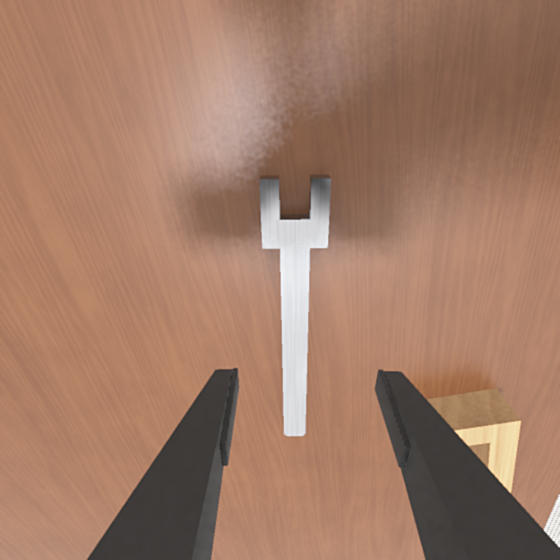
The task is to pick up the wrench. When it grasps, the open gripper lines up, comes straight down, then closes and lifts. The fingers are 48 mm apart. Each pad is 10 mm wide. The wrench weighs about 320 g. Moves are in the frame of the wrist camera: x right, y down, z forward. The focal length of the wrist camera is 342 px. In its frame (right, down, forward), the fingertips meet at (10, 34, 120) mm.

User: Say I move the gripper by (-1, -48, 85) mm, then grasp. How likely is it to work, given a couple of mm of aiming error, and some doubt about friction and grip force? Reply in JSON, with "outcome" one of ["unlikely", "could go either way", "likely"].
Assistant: {"outcome": "could go either way"}

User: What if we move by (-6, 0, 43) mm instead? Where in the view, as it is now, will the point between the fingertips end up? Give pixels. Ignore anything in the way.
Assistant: (287, 352)

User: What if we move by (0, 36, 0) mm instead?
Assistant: (307, 480)

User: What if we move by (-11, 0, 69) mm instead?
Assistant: (277, 342)

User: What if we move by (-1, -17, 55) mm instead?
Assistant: (295, 313)
